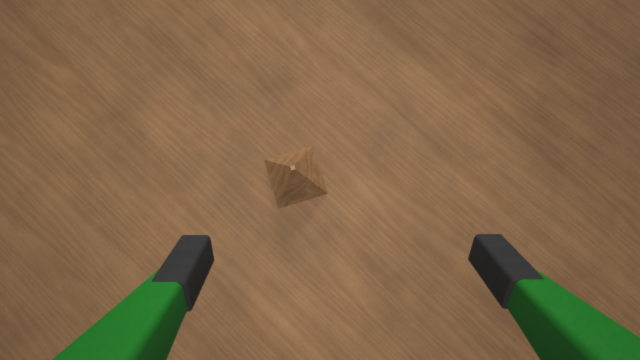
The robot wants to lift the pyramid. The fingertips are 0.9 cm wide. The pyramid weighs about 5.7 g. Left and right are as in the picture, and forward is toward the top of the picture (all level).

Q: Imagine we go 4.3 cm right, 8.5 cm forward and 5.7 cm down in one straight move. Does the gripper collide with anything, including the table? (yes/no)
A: no
